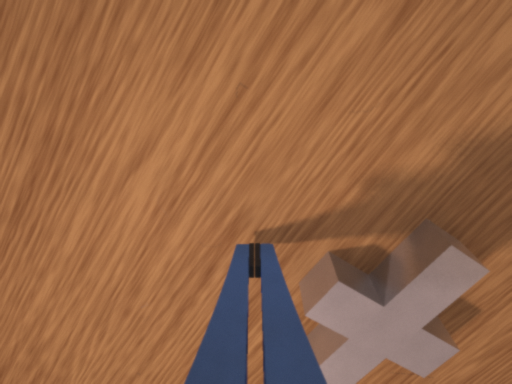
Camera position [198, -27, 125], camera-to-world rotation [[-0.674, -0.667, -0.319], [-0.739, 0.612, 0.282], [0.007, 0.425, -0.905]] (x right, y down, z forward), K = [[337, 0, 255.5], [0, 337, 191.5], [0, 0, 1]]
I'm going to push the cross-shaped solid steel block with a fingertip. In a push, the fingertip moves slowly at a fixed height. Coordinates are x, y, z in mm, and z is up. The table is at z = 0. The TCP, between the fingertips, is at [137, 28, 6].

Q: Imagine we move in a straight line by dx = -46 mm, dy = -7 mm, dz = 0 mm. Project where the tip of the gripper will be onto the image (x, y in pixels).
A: [333, 301]

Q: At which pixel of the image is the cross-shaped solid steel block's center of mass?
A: [377, 315]

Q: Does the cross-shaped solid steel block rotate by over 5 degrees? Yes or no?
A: Yes

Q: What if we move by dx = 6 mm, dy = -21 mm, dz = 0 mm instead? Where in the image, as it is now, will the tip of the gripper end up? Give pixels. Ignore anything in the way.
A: [283, 210]

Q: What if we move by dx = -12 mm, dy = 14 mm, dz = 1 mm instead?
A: [248, 285]

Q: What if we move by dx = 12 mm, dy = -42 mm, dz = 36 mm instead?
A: [336, 209]

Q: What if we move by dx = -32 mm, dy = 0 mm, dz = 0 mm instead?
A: [301, 291]

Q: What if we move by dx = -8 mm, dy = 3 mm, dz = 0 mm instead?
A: [262, 264]

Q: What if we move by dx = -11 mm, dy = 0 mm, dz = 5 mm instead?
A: [273, 271]
